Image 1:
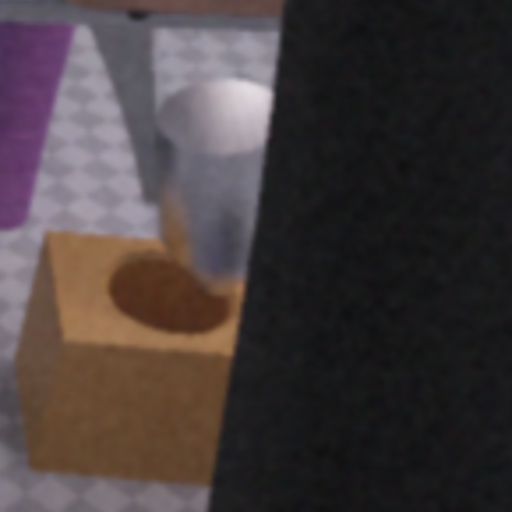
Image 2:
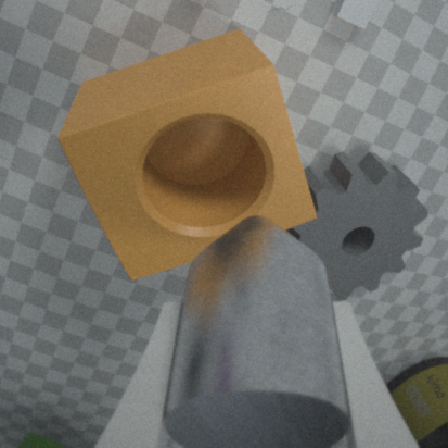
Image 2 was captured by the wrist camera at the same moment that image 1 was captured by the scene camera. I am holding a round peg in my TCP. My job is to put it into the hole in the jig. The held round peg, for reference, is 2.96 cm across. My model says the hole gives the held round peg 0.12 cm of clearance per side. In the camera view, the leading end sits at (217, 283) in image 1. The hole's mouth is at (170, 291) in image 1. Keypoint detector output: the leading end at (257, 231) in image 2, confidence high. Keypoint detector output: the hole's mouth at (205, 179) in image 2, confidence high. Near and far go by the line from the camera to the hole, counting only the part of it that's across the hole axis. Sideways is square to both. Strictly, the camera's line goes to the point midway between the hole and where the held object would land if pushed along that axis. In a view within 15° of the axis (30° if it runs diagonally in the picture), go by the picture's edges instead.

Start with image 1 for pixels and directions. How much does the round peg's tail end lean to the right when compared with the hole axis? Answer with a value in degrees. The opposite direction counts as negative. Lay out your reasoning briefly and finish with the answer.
Leading end at (217, 283)
50 mm back along its center line: (220, 125)
If it were straight, that would be at (267, 120)
The difference has a component of 44.0 px to the left
At about 4.32 px/mm, that's 44.0 / 4.32 = 10.2 mm
Its tail end leans asin(10.2 / 50) = 12° that way, so its leading end points to the right
Answer: -12

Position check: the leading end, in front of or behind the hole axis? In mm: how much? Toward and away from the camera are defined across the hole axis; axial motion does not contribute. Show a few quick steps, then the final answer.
Image 1: leading end at (217, 283), hole at (170, 291)
Image 2: leading end at (257, 231), hole at (205, 179)
Let g be the gap along the axis, d the offset away from image 1's camera, and s the offset to the right in image 1
s ≈ 10.8 mm
In image 1 it looks 5.2 mm out along the axis: 0.81 g + 0.59 d - 0.01 s = 5.2
In image 2 it looks 15.1 mm out along the axis: 0.49 g - 0.86 d + 0.17 s = 15.1
Solving: g = 12.6 mm, d = -8.3 mm
Answer: 8.3 mm in front

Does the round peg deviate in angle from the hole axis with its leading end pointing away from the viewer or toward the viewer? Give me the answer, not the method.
Away

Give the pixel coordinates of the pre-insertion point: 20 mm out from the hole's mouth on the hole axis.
(187, 230)

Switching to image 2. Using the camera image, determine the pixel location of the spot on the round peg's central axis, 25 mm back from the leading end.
(257, 310)

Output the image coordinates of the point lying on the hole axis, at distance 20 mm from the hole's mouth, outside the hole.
(216, 223)

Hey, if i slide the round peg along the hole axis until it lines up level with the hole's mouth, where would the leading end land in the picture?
(247, 204)

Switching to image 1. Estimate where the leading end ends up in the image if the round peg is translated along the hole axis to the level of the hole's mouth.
(205, 321)
